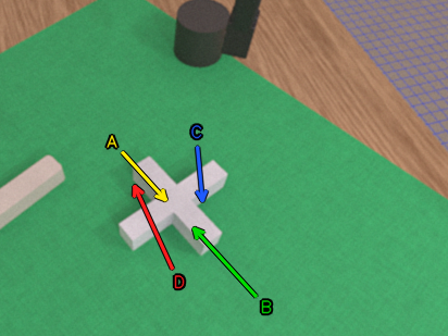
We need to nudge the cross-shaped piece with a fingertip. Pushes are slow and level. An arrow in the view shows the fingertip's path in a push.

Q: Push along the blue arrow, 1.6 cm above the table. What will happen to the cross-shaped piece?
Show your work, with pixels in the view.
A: The push goes from (197, 147) to (202, 200).
In the view, it goes mostly down.
The center of mass is at (174, 204).
The push's line passes right of the center of mass.
Pushing down, right of the center of mass, turns it clockwise.
Answer: It slides, and turns clockwise by about 35° (seen from above).
